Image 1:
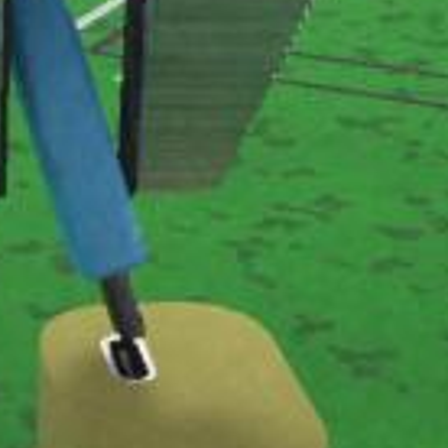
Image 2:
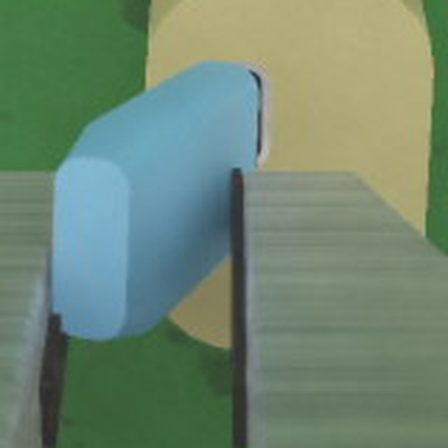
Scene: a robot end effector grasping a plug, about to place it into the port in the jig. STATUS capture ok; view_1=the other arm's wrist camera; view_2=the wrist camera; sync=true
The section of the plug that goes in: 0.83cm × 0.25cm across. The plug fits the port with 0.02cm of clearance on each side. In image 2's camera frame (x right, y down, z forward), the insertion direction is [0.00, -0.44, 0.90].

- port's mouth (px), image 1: (128,358)
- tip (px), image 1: (130,332)
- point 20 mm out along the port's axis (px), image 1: (139,164)
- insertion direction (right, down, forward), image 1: [-0.08, 0.92, 0.38]
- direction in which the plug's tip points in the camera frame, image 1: [0.28, 0.94, 0.18]
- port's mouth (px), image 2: (243,116)
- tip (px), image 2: (244,135)
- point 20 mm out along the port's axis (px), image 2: (246,247)
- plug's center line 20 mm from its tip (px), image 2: (165,193)
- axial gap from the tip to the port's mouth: 2.9 mm
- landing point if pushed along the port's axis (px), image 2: (243,117)
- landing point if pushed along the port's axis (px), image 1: (128,359)
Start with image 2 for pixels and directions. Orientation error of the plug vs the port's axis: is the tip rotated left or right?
right
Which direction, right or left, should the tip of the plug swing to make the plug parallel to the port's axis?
left
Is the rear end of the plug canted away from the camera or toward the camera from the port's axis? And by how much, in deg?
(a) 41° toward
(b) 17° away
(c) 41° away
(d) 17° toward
d
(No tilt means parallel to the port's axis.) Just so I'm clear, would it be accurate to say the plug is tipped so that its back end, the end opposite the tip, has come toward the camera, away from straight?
Yes
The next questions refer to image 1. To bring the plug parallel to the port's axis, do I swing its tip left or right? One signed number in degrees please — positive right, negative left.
-20
